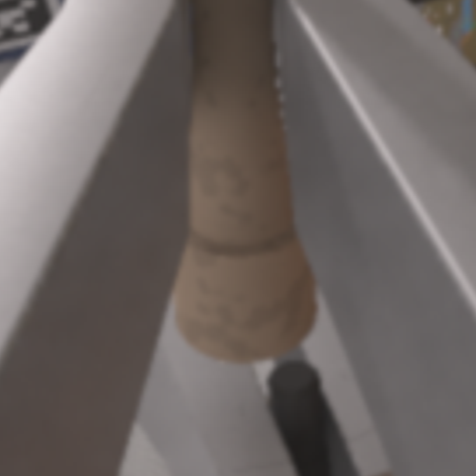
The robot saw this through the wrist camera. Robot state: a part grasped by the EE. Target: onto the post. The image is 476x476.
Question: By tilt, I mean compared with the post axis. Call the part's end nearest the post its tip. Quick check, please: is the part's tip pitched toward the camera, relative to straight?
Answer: No
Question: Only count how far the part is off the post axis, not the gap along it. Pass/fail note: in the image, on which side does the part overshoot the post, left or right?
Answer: Left
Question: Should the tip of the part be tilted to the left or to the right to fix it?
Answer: The tip should be tilted to the right.
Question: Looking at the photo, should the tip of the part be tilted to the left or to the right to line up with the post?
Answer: To the right.
